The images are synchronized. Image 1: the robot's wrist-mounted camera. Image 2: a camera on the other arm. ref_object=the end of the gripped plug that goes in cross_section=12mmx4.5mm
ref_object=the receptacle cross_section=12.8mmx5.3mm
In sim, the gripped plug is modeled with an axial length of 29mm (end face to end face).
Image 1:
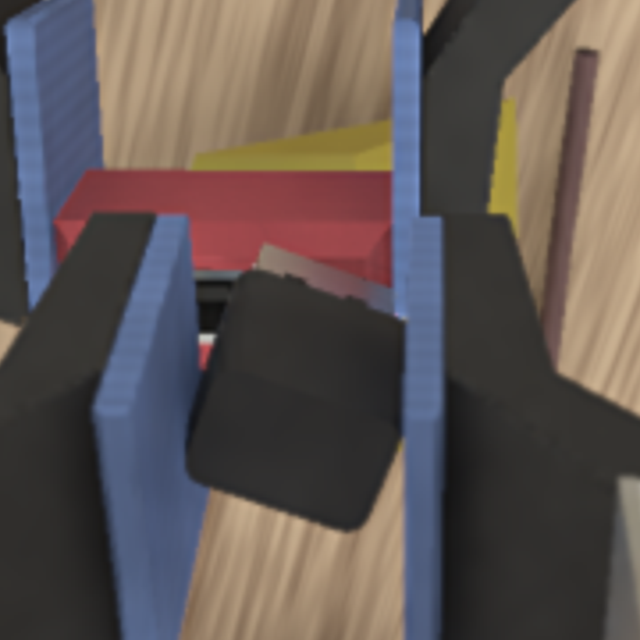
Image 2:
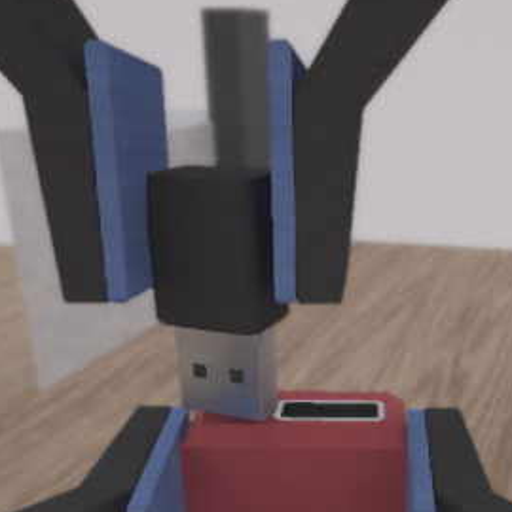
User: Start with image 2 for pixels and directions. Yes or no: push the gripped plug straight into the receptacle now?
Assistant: No. Roll the gripped plug 20.7° counterclockwise, as seen from its back end. Move the gripped plug 13 mm right and 1 mm away from the camera. Then push it straight in.

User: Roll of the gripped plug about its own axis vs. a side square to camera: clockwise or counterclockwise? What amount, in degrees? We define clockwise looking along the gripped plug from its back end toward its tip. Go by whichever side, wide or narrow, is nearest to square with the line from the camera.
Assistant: Clockwise, 30.8°

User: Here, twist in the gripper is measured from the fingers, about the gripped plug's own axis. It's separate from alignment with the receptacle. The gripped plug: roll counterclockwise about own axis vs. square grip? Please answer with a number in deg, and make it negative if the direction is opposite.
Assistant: -20.7

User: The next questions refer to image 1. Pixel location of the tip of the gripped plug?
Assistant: (321, 288)

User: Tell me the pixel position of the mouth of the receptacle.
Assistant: (173, 306)

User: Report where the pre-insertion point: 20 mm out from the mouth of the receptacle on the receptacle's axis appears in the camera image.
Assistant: (132, 411)

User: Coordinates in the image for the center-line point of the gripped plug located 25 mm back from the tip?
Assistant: (296, 424)

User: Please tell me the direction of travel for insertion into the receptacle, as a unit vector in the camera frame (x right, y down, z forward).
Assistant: [0.03, -0.42, 0.91]

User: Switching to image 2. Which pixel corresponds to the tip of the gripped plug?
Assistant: (229, 409)

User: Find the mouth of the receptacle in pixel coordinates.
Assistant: (329, 410)

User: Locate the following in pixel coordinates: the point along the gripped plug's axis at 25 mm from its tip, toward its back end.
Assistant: (216, 210)

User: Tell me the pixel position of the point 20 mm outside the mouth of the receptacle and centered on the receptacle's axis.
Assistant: (328, 258)

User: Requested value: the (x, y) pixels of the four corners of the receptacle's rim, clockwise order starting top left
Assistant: (283, 402), (377, 403), (378, 418), (279, 417)

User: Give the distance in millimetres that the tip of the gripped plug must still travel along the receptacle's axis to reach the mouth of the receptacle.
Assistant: 1 mm

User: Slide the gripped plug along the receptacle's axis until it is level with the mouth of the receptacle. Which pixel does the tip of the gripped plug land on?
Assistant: (230, 416)

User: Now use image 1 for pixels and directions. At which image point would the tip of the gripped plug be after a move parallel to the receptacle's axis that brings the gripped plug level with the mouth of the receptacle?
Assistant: (322, 284)
